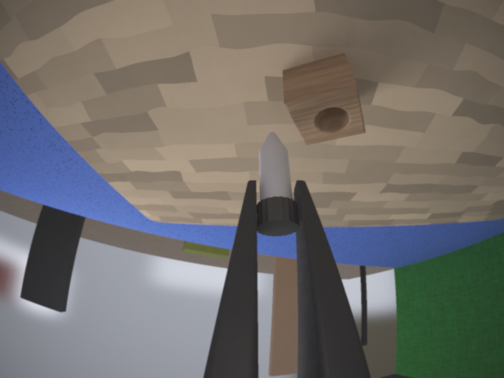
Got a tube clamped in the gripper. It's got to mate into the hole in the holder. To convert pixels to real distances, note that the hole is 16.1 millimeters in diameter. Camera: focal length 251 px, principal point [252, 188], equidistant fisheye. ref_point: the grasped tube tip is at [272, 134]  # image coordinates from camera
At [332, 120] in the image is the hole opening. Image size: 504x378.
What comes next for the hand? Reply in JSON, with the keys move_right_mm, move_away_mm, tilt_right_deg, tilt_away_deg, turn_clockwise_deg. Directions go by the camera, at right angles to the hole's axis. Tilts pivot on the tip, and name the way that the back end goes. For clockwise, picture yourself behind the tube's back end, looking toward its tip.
{"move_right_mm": 28.7, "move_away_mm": -6.3, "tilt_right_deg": -4, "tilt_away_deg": 3, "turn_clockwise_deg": 0}

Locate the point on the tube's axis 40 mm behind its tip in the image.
[276, 209]

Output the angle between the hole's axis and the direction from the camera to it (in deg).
48°

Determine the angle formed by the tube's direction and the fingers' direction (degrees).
0°

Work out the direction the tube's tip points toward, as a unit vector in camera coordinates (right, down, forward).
[0.00, -0.86, 0.52]

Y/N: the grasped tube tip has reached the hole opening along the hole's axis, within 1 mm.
yes

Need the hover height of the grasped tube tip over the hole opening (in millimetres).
0.3 mm

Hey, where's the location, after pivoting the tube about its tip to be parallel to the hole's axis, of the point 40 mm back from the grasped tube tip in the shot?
[270, 212]

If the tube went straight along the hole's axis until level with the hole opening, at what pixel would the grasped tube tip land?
[272, 133]

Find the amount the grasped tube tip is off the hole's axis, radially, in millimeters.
29.4 mm
